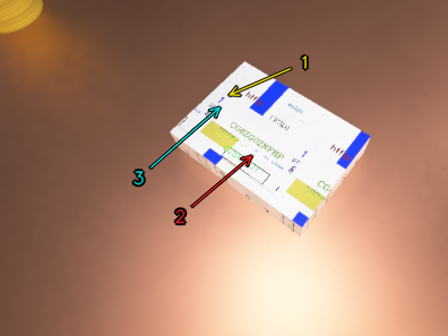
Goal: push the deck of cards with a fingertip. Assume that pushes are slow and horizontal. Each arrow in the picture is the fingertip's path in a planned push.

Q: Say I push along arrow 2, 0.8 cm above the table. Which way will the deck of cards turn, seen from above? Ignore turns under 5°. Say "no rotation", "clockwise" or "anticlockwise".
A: no rotation
